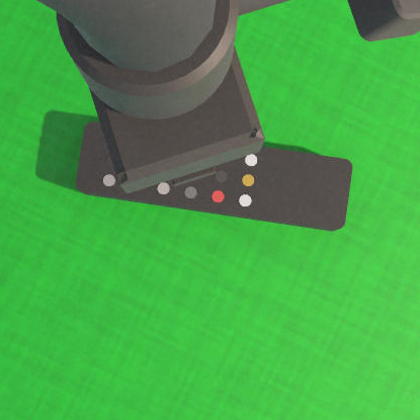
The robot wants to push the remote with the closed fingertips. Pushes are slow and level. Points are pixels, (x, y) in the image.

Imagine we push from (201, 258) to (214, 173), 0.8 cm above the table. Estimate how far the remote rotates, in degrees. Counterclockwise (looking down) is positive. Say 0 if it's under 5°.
0

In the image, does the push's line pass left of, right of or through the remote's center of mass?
Through it

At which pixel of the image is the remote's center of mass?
(214, 177)

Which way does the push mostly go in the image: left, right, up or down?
up
